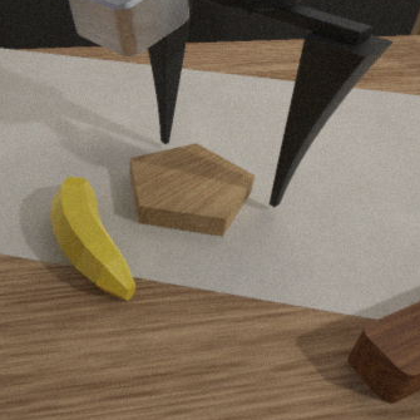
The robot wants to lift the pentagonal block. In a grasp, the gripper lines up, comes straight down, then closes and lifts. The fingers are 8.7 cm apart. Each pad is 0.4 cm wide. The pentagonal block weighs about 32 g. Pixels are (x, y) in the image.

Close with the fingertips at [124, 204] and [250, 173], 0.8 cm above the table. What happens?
It's held firmly, and lifts cleanly.
